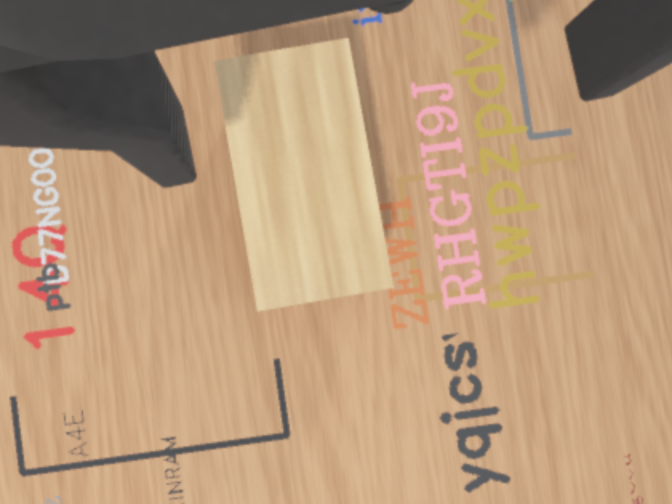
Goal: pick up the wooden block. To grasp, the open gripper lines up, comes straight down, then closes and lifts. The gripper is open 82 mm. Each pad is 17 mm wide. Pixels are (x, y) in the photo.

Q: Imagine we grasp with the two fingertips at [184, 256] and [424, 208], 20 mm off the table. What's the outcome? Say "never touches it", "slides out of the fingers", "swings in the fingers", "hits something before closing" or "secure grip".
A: secure grip
